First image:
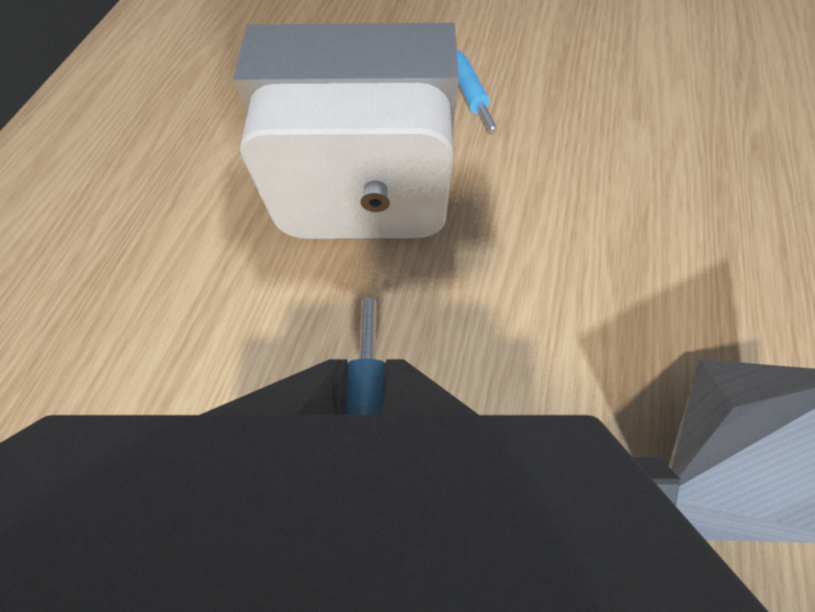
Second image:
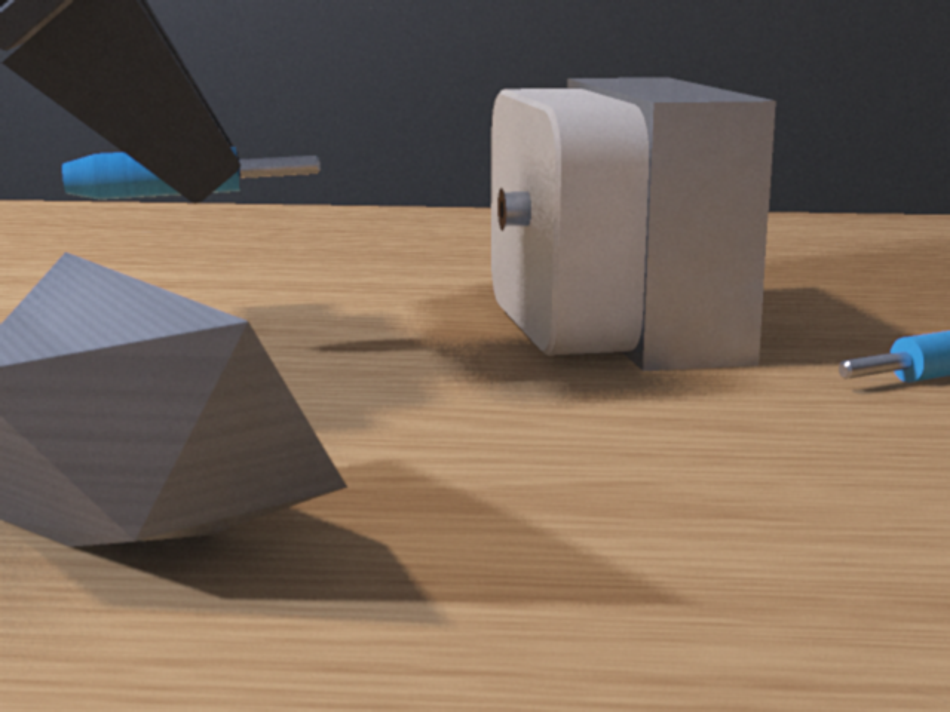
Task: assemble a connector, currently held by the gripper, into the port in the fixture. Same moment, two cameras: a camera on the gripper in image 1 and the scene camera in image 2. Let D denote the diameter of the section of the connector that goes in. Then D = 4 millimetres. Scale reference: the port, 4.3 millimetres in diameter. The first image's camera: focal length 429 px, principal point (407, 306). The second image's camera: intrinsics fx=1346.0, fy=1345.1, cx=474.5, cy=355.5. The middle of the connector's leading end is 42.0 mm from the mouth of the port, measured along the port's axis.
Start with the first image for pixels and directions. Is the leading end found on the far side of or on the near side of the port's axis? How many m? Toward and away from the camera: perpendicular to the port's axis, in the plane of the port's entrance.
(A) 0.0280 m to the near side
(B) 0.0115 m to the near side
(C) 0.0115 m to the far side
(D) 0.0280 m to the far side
B

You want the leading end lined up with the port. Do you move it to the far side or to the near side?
far side

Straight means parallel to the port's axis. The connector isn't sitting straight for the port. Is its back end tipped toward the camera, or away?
Away

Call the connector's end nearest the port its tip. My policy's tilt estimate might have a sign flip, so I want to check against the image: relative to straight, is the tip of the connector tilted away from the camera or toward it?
The tip is tilted toward the camera.
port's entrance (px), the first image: (375, 202)
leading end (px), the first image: (369, 299)
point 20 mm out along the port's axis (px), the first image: (373, 253)
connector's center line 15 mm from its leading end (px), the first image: (367, 352)
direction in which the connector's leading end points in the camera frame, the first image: [0.00, -0.92, 0.39]
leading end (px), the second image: (319, 164)
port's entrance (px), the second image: (501, 209)
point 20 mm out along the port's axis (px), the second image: (416, 211)
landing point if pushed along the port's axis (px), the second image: (503, 160)
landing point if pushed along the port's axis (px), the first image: (374, 179)
